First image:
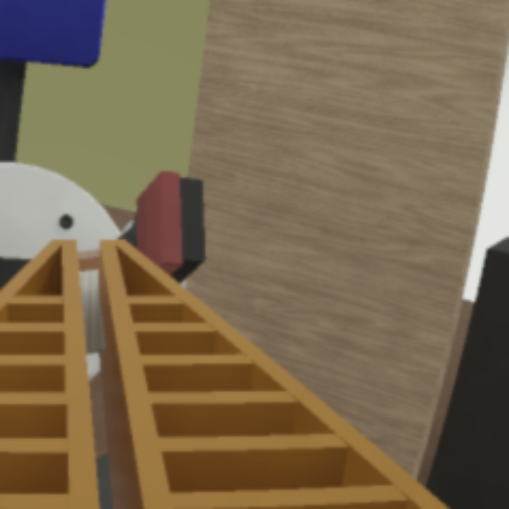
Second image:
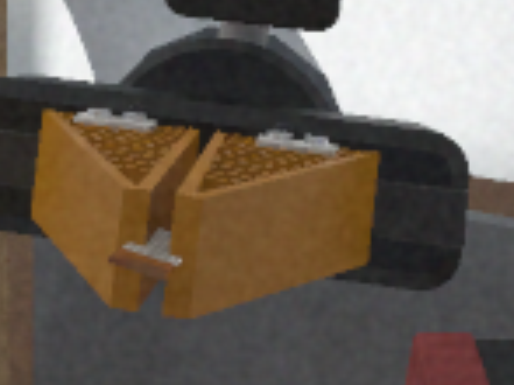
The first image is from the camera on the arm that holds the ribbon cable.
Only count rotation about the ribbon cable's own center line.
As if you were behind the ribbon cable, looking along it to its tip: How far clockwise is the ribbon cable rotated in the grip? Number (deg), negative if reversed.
-9
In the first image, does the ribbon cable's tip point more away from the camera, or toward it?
away
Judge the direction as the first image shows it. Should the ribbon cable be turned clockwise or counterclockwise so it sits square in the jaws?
clockwise
